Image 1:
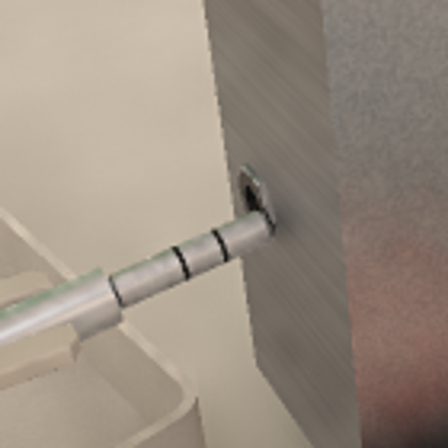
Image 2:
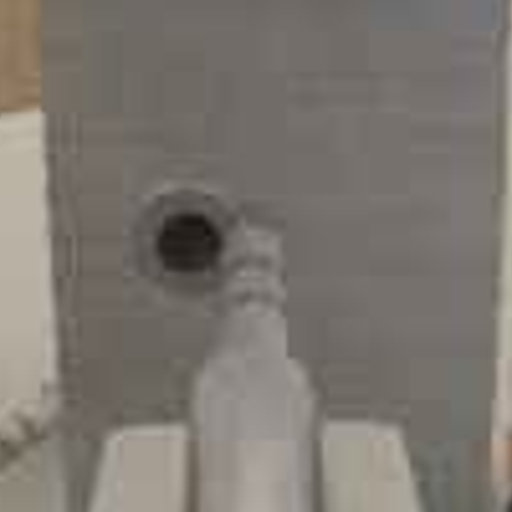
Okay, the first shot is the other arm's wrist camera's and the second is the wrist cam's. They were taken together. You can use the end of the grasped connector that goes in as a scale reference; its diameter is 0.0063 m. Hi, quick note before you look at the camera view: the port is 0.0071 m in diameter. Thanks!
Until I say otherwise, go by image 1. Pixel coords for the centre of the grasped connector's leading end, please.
(266, 224)
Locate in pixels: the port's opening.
(253, 204)
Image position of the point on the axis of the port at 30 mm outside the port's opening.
(97, 259)
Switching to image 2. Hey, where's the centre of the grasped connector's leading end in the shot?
(251, 247)
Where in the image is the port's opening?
(189, 243)
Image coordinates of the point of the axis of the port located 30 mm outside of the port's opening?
(175, 365)
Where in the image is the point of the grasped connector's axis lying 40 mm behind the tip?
(254, 461)
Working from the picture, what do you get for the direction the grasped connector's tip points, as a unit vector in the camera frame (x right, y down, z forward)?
[0.02, -0.23, 0.97]
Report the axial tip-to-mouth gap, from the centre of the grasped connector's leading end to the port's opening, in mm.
0.3 mm
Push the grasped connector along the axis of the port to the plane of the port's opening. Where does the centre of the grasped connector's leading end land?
(251, 245)
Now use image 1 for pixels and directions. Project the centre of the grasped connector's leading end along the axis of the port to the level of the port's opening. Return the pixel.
(268, 223)
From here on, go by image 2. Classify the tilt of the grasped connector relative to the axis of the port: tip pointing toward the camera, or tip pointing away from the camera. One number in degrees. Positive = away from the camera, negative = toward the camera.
-5
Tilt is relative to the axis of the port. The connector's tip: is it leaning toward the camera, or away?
toward
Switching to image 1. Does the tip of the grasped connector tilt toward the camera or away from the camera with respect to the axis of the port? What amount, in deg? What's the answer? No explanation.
Toward, 3 degrees
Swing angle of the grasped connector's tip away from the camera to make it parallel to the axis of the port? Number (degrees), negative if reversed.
3
